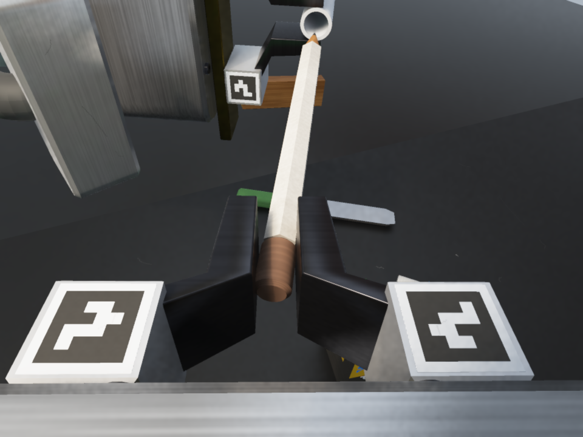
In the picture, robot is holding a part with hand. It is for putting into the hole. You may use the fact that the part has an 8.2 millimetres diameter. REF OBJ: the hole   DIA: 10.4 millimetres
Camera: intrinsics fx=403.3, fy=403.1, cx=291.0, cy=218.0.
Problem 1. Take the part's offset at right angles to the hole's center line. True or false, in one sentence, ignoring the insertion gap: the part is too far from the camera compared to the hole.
True, it is too far from the camera.
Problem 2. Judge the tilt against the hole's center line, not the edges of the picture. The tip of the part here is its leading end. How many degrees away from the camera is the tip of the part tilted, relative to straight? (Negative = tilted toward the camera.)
-2°
